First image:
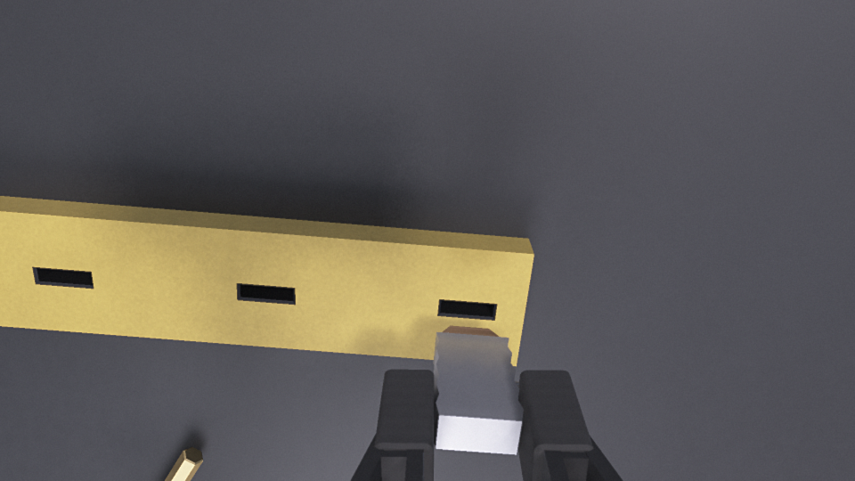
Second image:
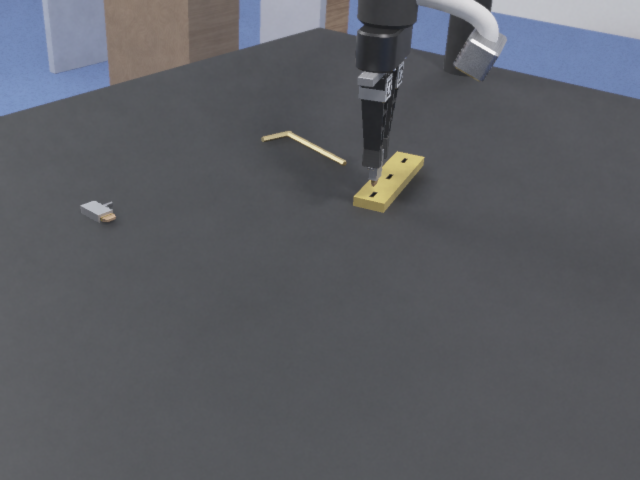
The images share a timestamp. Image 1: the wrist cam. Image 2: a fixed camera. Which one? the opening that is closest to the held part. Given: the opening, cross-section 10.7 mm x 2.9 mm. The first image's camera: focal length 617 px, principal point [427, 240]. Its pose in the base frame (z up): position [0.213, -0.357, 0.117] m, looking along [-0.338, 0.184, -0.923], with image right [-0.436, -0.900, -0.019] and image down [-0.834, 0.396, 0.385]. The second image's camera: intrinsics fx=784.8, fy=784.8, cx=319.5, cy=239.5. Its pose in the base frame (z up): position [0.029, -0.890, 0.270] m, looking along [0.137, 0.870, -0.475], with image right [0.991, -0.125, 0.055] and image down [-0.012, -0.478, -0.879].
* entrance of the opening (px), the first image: [467, 309]
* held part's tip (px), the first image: [469, 331]
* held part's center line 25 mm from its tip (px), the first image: [476, 417]
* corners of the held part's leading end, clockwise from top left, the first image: [450, 325], [488, 328], [487, 336], [449, 333]
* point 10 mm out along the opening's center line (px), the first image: [469, 336]
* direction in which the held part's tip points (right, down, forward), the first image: [0.02, -0.38, 0.92]
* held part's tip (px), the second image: [374, 185]
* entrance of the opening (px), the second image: [373, 194]
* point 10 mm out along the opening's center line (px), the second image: [374, 183]
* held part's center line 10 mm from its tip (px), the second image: [375, 173]
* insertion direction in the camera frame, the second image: [-0.06, 0.88, 0.47]
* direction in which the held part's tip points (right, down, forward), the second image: [-0.05, 0.88, 0.48]
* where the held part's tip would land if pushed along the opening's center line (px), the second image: [373, 194]
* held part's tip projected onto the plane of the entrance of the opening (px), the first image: [467, 309]
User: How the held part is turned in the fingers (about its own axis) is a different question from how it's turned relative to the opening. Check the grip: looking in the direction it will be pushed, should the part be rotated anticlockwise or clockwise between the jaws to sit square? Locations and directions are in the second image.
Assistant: It should be rotated anticlockwise between the jaws.
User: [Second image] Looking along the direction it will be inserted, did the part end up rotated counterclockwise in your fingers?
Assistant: No
